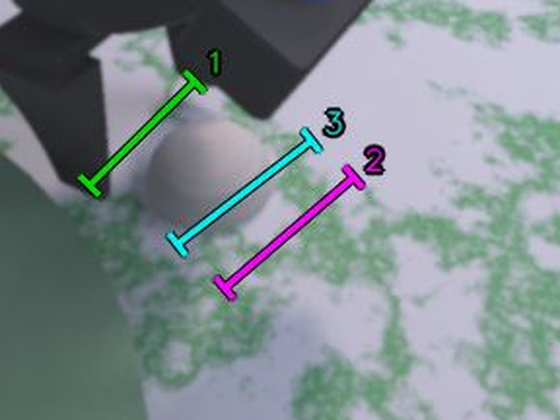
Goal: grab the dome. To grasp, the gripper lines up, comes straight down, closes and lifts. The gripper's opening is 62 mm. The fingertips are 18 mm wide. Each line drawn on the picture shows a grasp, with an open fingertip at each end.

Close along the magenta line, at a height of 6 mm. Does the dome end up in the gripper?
No
